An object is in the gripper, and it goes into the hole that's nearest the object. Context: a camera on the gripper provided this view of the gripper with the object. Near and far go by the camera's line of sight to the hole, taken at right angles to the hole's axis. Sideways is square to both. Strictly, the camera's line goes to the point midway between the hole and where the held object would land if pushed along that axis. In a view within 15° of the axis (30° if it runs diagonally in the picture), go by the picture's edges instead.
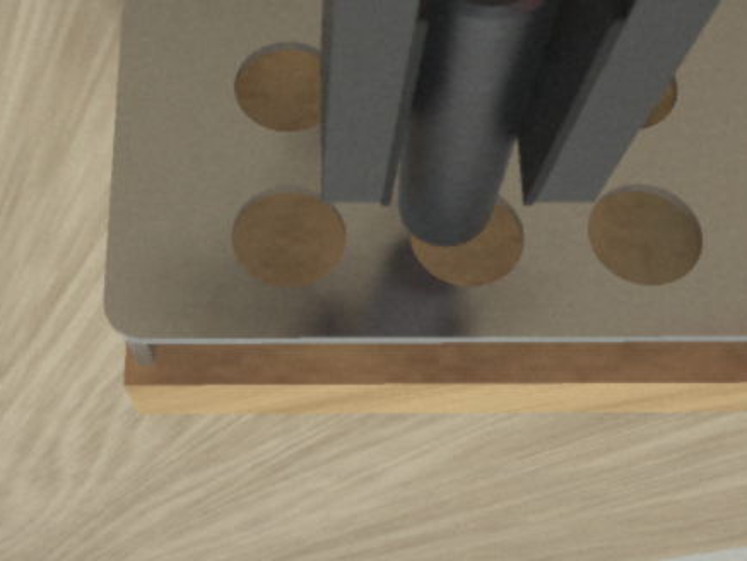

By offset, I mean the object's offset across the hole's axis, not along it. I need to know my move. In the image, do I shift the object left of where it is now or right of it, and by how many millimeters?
Right of it, 4.5 mm

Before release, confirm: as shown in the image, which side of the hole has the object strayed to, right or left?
Left

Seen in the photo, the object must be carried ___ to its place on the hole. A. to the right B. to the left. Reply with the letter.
A

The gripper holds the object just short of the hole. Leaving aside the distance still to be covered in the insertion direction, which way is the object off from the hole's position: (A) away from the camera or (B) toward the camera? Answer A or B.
B

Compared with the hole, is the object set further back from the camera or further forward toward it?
Further forward

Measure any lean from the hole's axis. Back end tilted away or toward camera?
toward

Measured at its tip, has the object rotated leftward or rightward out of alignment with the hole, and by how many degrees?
Rightward, 3°
